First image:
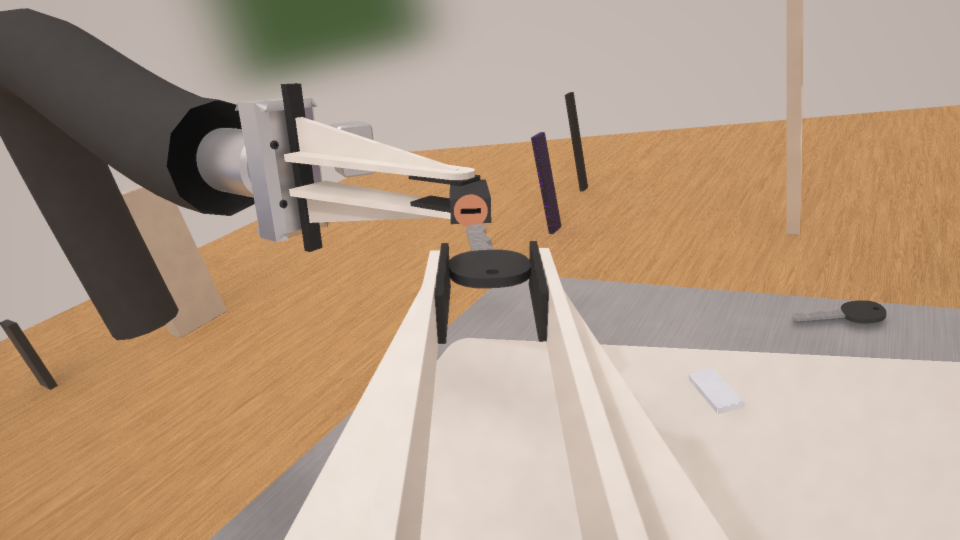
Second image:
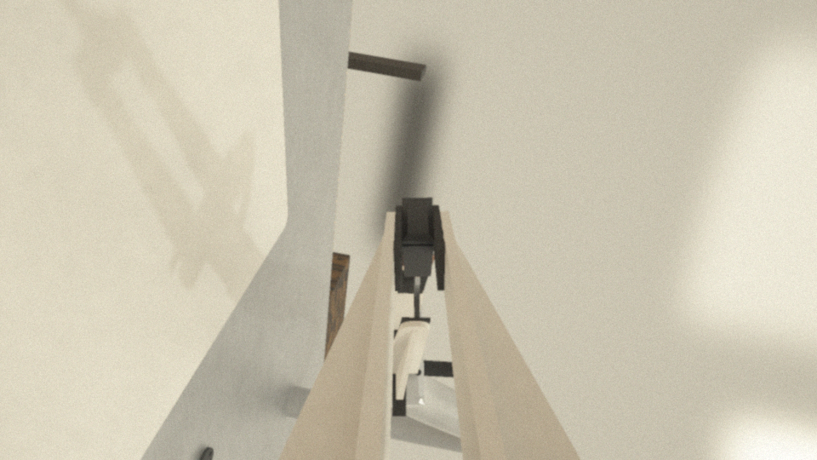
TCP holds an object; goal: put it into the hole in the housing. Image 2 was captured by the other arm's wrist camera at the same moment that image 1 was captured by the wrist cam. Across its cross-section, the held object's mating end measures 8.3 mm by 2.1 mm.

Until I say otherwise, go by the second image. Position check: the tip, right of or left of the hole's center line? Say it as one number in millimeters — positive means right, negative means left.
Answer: 0
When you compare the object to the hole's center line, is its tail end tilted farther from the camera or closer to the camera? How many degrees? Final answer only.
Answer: 3 deg farther
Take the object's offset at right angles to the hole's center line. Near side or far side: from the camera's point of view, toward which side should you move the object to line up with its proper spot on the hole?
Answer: Near side
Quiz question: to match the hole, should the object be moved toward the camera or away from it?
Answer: Toward it
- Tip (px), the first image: (476, 226)
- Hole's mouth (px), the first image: (470, 211)
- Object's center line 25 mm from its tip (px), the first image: (483, 247)
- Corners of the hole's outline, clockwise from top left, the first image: (460, 208), (480, 208), (480, 213), (460, 214)
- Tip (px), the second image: (417, 274)
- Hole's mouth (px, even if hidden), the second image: (417, 257)
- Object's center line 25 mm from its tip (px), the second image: (416, 288)
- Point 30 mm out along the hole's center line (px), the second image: (416, 281)
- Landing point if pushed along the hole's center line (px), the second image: (417, 255)
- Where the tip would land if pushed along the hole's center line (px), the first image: (473, 210)
